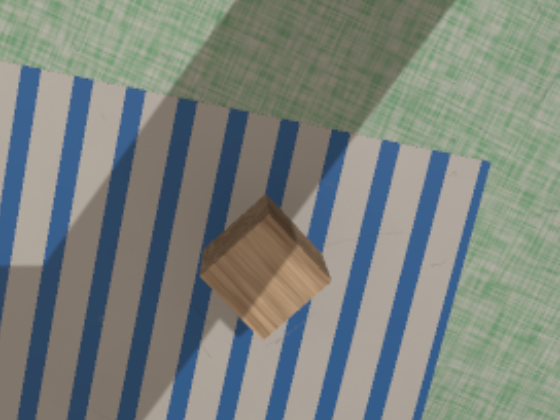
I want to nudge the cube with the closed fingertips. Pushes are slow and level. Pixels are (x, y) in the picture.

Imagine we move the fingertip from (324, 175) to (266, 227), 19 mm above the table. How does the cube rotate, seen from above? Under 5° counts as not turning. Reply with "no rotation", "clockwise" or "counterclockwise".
counterclockwise
